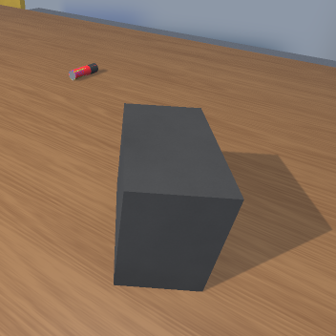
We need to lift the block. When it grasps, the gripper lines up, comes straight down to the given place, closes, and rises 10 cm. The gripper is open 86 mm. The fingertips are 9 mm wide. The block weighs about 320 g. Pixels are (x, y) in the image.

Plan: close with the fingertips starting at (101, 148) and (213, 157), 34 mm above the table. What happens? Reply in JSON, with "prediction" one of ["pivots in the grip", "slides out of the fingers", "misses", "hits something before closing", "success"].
{"prediction": "success"}
